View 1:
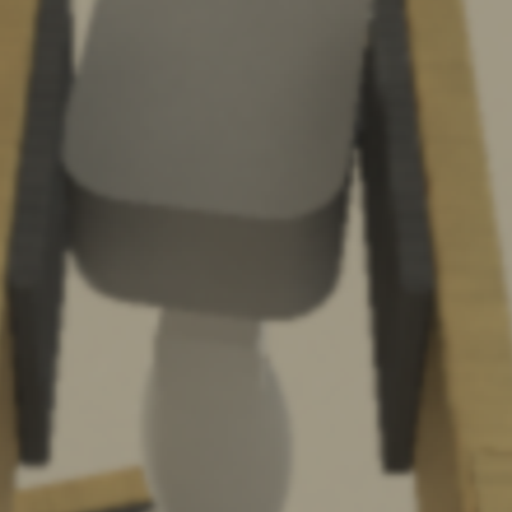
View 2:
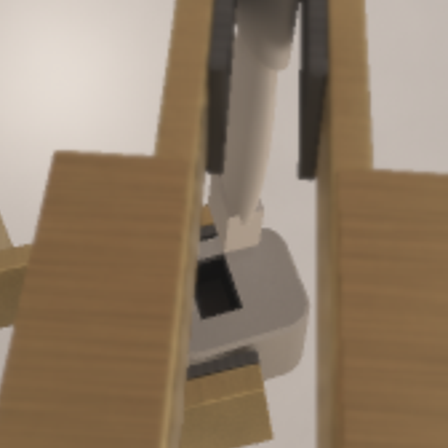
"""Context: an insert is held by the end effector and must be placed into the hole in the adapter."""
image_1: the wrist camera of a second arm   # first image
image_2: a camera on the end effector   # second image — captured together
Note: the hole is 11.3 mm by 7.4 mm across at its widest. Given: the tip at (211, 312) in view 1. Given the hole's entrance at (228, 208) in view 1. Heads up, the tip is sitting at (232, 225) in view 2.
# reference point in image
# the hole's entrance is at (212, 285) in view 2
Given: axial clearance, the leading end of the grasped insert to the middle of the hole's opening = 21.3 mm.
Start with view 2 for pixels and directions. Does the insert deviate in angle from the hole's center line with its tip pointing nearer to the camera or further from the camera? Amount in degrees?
nearer, 1 deg
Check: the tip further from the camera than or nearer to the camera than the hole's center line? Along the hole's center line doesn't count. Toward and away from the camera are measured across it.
nearer
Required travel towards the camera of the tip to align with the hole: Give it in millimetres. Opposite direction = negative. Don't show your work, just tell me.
-1
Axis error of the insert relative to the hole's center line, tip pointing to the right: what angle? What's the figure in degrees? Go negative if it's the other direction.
-2
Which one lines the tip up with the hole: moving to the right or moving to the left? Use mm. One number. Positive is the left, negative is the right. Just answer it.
+3
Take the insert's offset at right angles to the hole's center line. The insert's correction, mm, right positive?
-3 mm
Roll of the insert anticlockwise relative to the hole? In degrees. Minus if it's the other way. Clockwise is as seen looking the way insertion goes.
-1
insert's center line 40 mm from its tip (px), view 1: (216, 493)
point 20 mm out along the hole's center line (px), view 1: (229, 328)
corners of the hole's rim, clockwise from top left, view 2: (186, 265), (222, 256), (239, 306), (203, 316)
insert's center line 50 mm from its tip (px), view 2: (259, 31)
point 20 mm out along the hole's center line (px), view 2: (217, 223)
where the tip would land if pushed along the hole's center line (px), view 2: (227, 292)
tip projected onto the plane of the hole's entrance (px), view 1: (209, 185)
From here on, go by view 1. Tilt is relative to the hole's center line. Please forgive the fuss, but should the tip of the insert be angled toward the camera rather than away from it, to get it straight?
No
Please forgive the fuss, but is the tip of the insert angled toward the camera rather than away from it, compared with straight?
Yes
